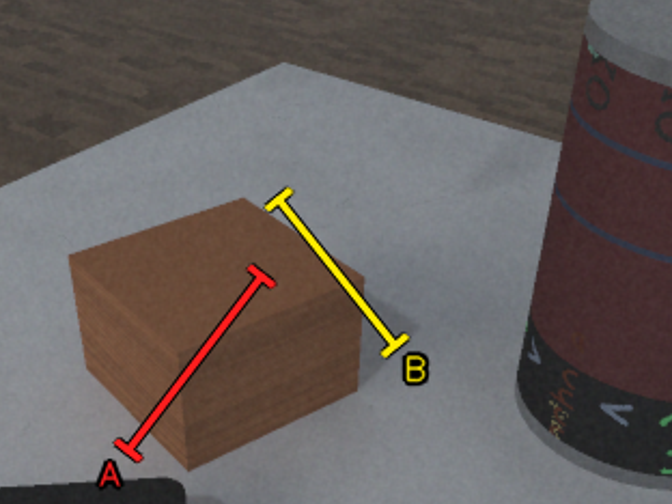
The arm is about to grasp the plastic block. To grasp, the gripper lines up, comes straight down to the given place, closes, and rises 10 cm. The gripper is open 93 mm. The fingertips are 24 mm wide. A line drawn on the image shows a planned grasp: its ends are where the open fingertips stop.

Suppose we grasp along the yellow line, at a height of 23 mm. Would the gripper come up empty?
Yes.
